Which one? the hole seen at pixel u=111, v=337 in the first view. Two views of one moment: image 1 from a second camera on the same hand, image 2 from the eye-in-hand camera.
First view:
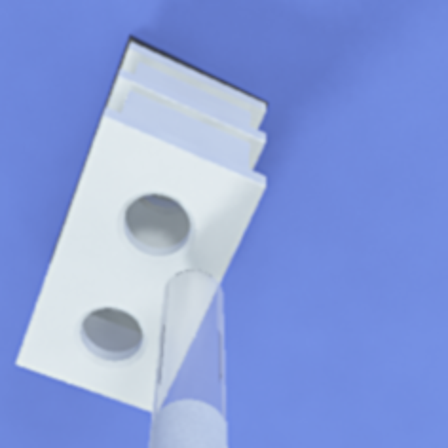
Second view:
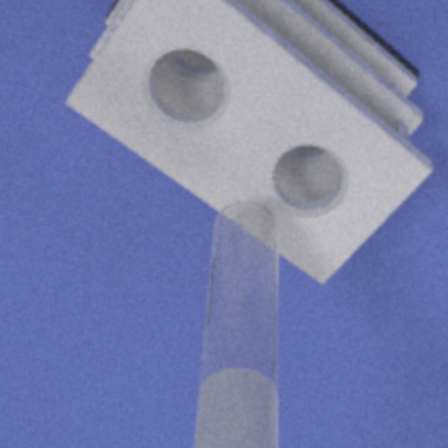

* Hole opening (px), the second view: (186, 89)
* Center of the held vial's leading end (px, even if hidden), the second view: (246, 226)
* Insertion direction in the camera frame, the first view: [-0.02, -0.61, 0.79]
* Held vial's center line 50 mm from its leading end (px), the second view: (239, 381)

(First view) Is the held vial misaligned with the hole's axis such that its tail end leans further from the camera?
No

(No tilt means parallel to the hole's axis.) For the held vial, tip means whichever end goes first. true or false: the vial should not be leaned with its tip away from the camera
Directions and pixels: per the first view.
true
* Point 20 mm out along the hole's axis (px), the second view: (174, 130)
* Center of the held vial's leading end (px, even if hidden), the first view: (192, 295)
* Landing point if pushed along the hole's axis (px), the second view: (249, 202)

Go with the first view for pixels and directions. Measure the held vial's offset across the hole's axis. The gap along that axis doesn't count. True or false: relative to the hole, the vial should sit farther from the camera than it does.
True

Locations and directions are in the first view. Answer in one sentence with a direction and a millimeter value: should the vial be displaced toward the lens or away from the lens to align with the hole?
It should be displaced 22.3 mm away from the lens.
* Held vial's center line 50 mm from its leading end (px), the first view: (189, 418)
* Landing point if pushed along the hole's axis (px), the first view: (195, 272)

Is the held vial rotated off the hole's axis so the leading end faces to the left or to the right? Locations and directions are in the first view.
Left

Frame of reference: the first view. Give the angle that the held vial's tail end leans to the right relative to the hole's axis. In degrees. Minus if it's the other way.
2
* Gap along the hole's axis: 10.8 mm

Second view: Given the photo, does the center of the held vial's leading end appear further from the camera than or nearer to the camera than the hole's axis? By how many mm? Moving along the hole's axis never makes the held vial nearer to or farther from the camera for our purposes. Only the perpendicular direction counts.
Further, 21.9 mm

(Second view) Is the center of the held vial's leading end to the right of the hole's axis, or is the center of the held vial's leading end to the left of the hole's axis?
Right

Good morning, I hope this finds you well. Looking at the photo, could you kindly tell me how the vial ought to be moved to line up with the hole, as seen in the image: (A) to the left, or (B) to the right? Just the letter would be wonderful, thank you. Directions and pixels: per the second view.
A
